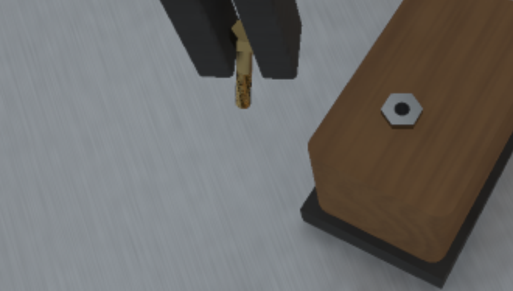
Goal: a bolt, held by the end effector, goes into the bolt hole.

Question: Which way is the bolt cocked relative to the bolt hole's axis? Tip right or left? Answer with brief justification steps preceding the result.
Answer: Tip at (243, 103)
20 mm back along its center line: (245, 34)
If it were straight, that would be at (220, 36)
The difference has a component of 24.2 px right
At about 5.87 px/mm, that's 24.2 / 5.87 = 4.1 mm
Its rear end leans asin(4.1 / 20) = 12° that way, so its tip points left
Answer: left
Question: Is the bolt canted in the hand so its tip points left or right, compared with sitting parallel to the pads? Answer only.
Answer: left
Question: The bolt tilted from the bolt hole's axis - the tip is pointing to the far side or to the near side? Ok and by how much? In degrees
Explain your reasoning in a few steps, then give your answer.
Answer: If it were straight, the bolt would be seen about 36° from end-on
It's seen about 36° from end-on
Its rear end leans 36 - 36 = 0°
Answer: 0°
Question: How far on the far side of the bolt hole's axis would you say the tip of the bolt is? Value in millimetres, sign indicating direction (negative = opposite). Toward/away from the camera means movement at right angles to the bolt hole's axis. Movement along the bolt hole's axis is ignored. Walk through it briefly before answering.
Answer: Tip at (243, 103), bolt hole at (402, 109)
Gap along the axis ≈ 14.6 mm
Pushed straight in, it lands at (256, 142)
Its miss has a component of 16.1 px to the near side
Scale that way ≈ 3.87 px/mm
Offset = 16.1 / 3.87 = 4.2 mm
Answer: -4.2
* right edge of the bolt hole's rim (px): (409, 108)
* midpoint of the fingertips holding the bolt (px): (251, 50)
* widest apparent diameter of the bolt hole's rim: 16 px
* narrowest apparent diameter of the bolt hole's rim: 14 px
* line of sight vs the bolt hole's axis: 34°
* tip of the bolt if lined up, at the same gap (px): (403, 68)
